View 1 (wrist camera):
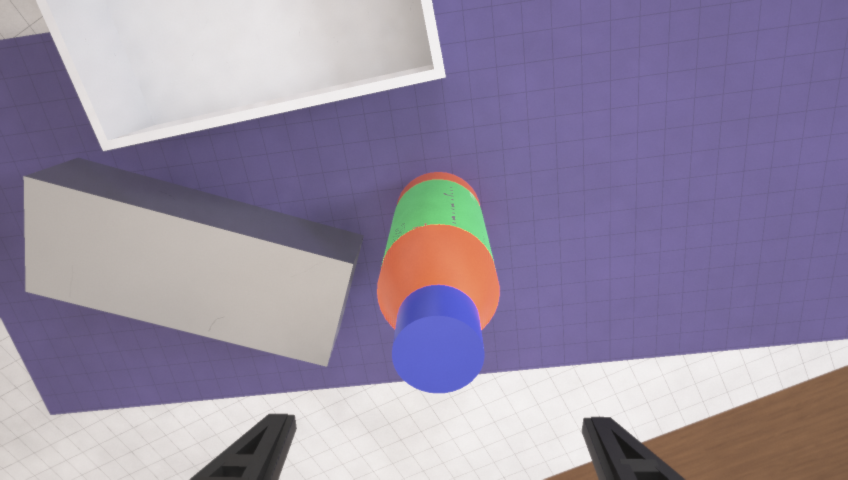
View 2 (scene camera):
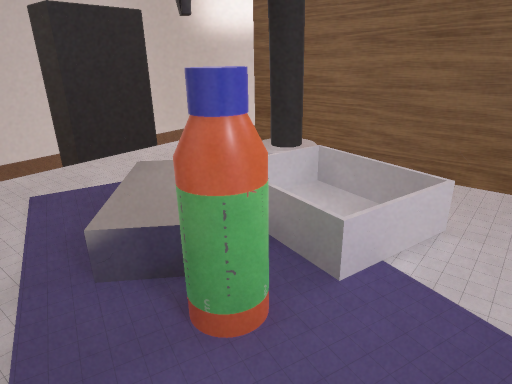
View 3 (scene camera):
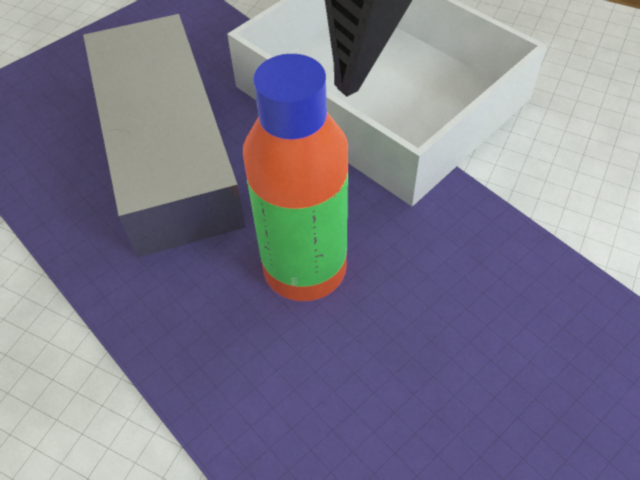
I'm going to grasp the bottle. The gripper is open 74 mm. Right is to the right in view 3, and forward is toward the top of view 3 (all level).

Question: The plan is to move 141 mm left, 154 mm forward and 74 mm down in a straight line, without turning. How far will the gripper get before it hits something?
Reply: All the way
